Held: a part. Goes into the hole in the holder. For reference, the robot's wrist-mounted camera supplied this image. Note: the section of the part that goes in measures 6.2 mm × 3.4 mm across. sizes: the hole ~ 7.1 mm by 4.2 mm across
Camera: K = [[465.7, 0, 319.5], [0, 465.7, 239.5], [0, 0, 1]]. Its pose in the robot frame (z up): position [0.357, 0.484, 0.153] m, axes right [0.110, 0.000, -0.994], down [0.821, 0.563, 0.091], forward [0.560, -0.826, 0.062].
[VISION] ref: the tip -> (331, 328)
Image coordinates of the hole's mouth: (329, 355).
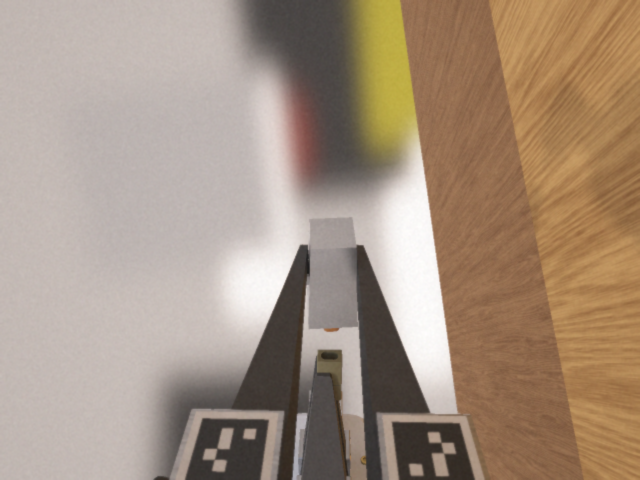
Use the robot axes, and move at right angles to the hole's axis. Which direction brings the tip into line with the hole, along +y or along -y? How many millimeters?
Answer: -y, 0.4 mm
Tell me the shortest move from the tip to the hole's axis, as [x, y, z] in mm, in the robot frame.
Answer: [-0.1, -0.4, 0.6]
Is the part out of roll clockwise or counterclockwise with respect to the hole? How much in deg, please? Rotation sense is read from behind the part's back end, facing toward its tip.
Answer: Counterclockwise, 4 deg
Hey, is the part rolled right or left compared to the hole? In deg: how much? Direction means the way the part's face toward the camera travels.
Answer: Right, 4 deg
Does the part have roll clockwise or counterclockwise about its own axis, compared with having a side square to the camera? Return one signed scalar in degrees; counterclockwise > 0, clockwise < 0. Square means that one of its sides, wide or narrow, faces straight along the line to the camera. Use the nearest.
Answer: 4
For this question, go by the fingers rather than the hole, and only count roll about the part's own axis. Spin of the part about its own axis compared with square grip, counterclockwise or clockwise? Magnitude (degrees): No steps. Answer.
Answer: Counterclockwise, 4 deg
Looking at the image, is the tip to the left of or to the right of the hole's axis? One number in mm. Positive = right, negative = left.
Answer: 0.6
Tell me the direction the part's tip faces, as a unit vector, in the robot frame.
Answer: [0.98, -0.19, 0.09]
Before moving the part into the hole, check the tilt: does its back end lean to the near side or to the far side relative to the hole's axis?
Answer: Near side
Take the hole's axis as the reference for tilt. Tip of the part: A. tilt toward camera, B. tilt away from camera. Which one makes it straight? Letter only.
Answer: A
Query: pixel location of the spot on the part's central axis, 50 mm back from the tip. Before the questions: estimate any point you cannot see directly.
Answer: (332, 234)
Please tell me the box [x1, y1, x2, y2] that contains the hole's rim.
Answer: [320, 351, 338, 359]
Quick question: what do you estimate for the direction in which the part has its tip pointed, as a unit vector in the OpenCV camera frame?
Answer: [0.01, 0.71, 0.71]
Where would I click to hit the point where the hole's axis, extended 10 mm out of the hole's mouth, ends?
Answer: (329, 337)
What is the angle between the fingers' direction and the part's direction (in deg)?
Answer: 76 deg
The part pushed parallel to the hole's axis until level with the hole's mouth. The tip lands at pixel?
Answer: (331, 356)
